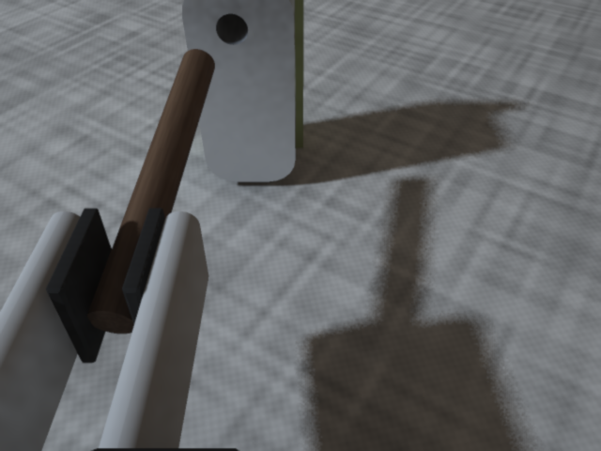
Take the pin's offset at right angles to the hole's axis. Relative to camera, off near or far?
Far
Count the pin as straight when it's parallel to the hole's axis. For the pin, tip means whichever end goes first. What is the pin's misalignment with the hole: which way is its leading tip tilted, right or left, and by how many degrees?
Right, 2.2 degrees
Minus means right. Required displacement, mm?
-5.6 mm
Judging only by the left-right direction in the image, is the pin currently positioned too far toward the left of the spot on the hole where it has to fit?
Yes
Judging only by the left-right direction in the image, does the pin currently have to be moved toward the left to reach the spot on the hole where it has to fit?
No
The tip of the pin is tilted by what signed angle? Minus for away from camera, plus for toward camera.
+8.3°
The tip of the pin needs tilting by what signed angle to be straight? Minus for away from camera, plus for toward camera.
-8.3°
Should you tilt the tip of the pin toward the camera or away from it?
away
